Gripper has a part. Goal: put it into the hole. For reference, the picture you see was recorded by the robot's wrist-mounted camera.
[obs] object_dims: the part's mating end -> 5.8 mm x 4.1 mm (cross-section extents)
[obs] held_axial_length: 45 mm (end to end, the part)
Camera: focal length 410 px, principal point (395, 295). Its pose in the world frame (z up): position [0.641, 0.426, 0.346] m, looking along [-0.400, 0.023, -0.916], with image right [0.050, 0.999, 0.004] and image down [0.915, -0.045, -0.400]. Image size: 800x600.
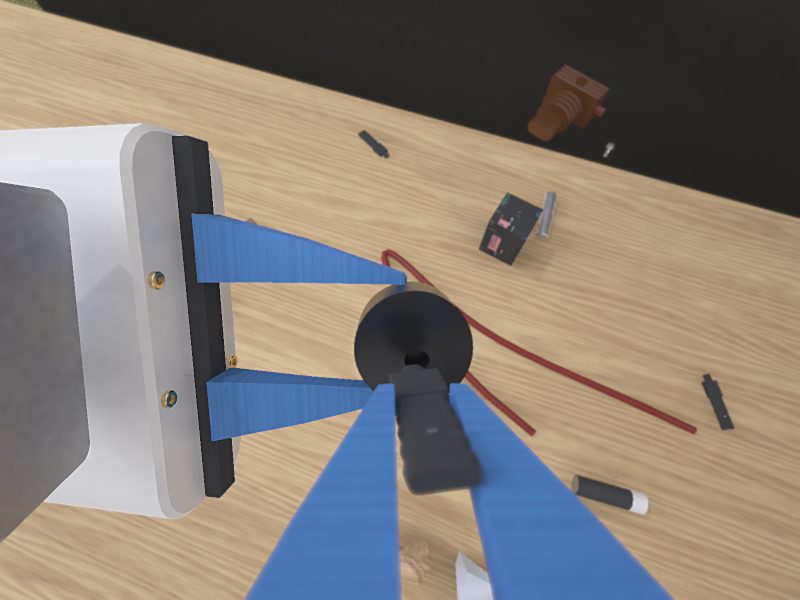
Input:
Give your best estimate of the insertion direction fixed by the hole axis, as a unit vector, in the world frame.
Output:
[-0.56, 0.00, -0.83]
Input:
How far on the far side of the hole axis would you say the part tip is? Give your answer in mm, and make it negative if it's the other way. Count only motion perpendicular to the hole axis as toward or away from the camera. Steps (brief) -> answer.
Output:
Tip at (412, 373), hole at (417, 360)
Gap along the axis ≈ 9.1 mm
Pushed straight in, it lands at (409, 360)
Its miss has a component of 1.6 px to the near side
Scale that way ≈ 3.71 px/mm
Offset = 1.6 / 3.71 = 0.4 mm
Answer: -0.4
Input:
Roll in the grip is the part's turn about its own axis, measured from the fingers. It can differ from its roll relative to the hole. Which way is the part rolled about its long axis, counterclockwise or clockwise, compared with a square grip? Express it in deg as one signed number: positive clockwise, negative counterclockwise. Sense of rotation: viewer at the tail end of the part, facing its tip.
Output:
-6
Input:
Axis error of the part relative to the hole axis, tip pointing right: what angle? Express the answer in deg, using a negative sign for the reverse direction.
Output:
-2
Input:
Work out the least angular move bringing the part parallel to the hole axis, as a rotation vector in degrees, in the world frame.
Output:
[1, 3, -1]
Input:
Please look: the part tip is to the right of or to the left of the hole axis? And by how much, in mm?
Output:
1.8 mm left
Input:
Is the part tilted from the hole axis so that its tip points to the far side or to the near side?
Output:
Far side
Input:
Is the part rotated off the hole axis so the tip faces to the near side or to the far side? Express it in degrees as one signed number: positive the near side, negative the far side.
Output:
-3
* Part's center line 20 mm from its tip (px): (422, 405)
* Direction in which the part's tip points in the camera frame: [-0.05, -0.12, 0.99]
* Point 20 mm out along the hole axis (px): (424, 391)
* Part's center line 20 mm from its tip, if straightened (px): (419, 411)
